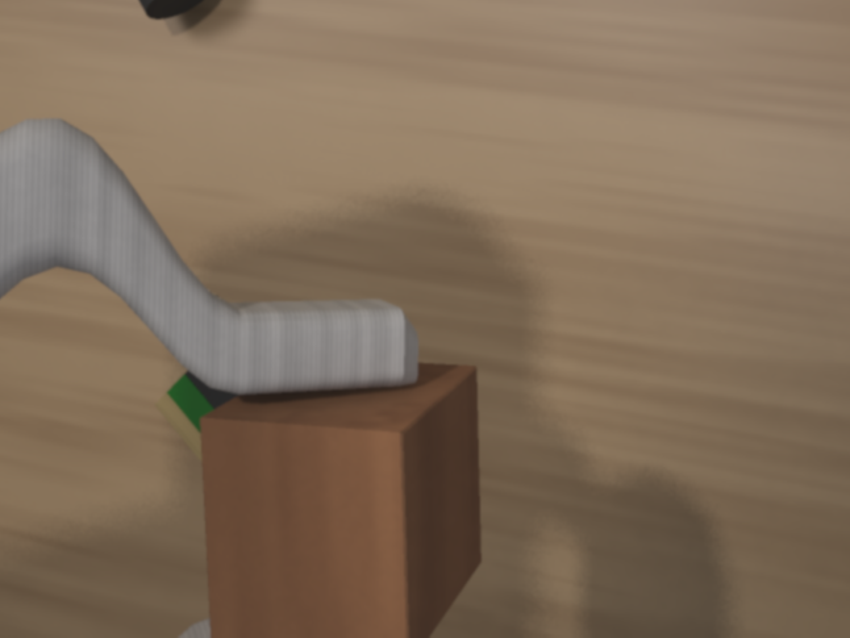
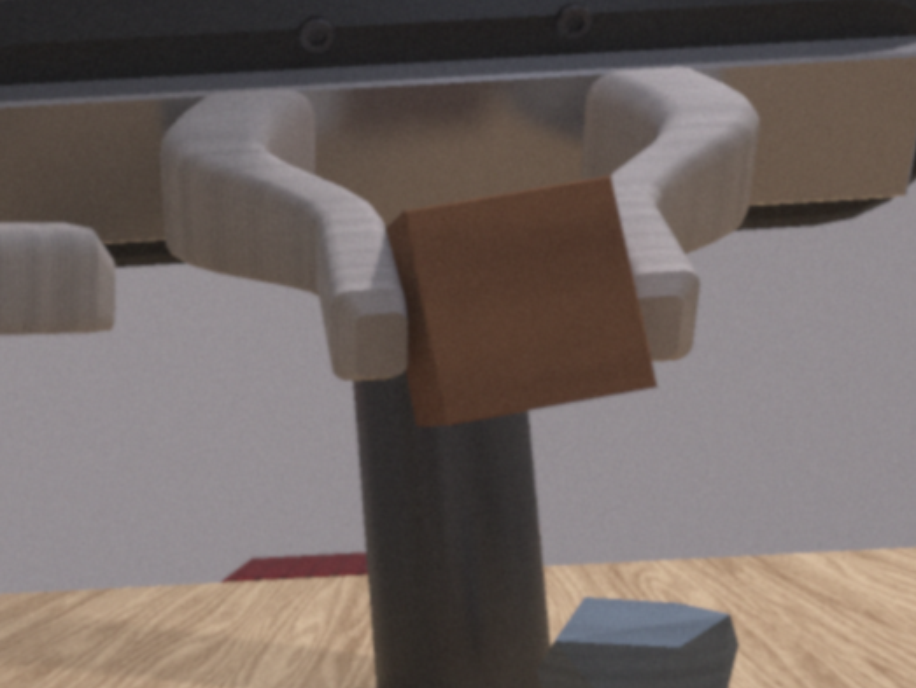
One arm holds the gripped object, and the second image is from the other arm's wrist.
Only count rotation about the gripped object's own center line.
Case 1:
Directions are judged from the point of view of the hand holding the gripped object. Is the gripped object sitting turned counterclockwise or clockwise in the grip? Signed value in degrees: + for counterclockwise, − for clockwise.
-6

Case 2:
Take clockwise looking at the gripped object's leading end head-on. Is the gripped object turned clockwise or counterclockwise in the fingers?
counterclockwise

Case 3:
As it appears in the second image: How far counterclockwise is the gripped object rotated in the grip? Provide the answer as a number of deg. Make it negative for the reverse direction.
6
